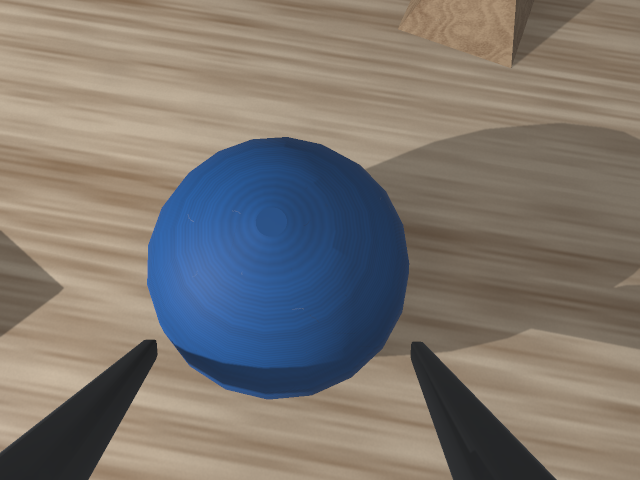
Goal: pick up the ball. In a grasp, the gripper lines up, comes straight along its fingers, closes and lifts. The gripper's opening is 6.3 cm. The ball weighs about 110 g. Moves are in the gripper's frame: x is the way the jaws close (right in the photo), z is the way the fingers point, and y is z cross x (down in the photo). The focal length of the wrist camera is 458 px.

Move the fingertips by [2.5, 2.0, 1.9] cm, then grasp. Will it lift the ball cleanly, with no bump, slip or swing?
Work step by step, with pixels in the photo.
Open fingertips: [266, 374] and [474, 375]
Their height above the table: 1.5 cm
Way in: a finger hits the ball at [260, 392].
Answer: No
